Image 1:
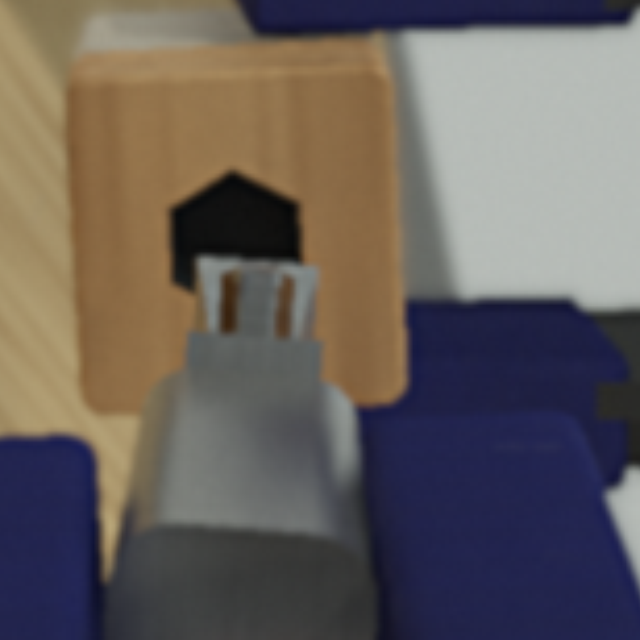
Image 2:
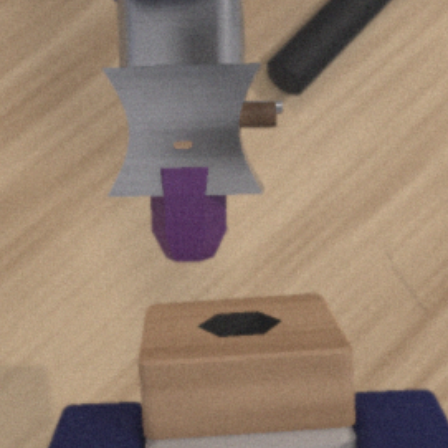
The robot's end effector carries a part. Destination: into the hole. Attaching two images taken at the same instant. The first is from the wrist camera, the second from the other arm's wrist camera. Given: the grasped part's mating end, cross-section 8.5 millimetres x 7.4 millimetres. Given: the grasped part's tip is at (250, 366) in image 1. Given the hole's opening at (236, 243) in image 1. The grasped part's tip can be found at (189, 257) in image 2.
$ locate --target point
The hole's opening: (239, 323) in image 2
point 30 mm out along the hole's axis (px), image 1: (249, 419)

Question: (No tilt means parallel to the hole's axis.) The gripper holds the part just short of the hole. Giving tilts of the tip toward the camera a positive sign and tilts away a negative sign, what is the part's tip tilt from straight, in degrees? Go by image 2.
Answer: +2°
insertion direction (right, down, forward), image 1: [0.02, -0.12, 0.99]
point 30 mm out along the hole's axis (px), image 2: (223, 60)
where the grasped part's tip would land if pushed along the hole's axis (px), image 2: (194, 327)
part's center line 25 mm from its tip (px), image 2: (183, 33)
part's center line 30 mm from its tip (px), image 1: (240, 571)
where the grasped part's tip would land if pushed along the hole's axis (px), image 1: (246, 321)
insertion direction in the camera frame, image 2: [0.07, 0.99, 0.16]

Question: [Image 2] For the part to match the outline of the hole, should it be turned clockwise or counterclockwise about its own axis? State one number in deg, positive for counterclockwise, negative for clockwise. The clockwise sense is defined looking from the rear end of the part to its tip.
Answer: +6

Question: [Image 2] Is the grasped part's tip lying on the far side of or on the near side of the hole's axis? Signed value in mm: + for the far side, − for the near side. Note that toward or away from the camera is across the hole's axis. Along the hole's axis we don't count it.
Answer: -0.5
